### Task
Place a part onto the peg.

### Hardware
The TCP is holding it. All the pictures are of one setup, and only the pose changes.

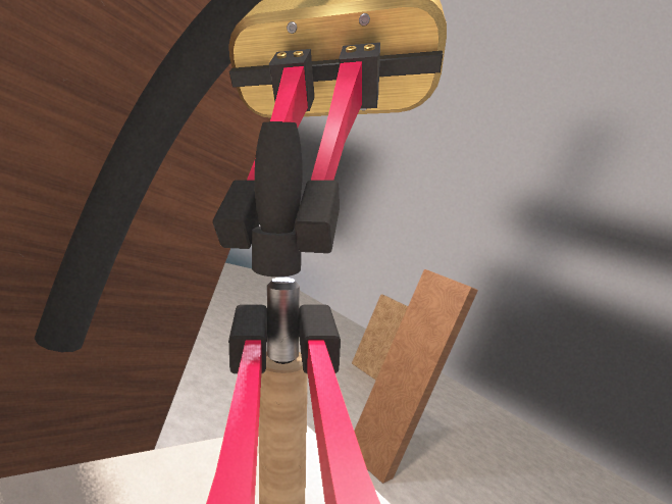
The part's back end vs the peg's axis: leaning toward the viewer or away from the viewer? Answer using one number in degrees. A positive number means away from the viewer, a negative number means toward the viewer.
-4
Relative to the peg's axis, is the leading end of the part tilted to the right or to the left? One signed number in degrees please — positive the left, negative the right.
1
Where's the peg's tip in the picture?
(283, 280)
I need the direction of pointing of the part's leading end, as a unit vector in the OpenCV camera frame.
[-0.02, 0.97, 0.25]
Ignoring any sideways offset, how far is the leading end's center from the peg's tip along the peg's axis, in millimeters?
3 mm

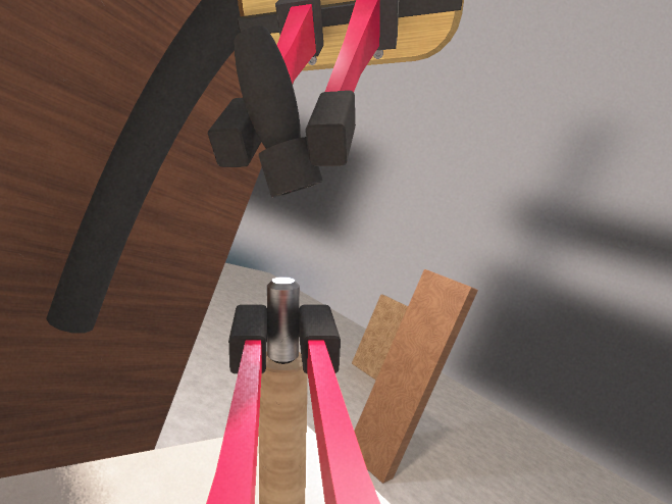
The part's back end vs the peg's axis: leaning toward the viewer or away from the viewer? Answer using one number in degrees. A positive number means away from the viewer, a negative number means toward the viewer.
5
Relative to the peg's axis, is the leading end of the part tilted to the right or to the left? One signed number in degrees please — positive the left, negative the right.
-17
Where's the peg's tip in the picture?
(283, 280)
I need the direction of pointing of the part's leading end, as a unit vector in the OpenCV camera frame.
[0.30, 0.95, 0.10]
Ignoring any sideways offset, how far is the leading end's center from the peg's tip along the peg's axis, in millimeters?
27 mm

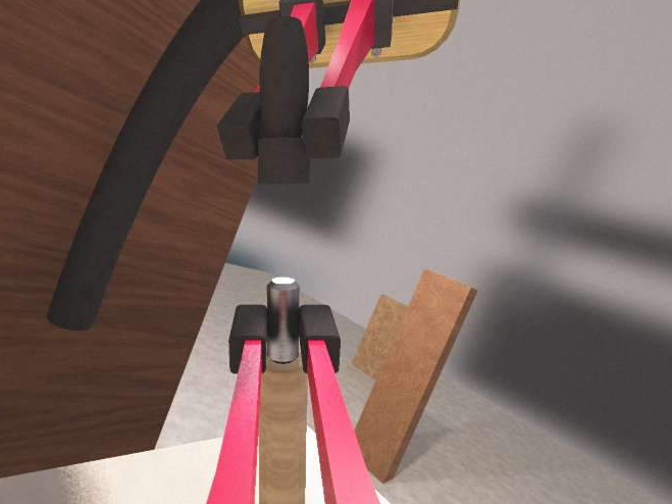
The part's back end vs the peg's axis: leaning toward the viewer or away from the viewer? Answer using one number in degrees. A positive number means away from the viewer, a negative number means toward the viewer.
0
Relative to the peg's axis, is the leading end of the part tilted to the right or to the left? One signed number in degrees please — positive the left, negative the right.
0
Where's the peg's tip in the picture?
(283, 280)
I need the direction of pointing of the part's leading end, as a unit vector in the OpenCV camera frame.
[0.00, 0.98, 0.19]
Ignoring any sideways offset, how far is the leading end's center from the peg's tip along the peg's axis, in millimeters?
29 mm

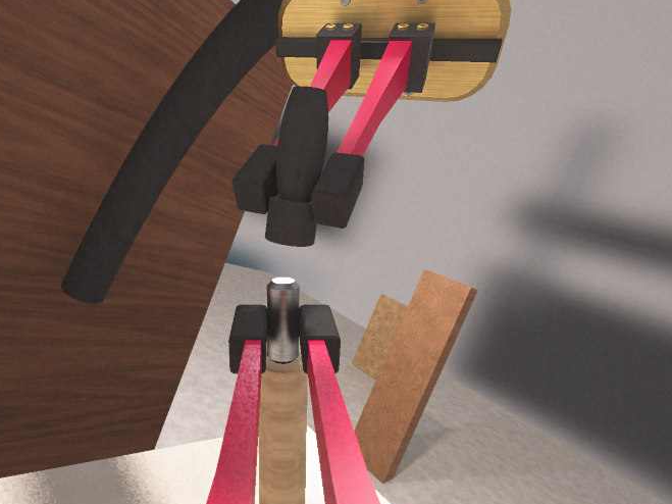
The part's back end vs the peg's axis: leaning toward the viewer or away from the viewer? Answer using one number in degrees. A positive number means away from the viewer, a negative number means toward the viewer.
-2
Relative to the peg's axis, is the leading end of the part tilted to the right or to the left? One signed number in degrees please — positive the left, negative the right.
7
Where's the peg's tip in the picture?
(283, 280)
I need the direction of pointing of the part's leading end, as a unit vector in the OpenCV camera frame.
[-0.12, 0.96, 0.23]
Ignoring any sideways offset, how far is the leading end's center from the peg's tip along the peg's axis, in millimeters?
12 mm
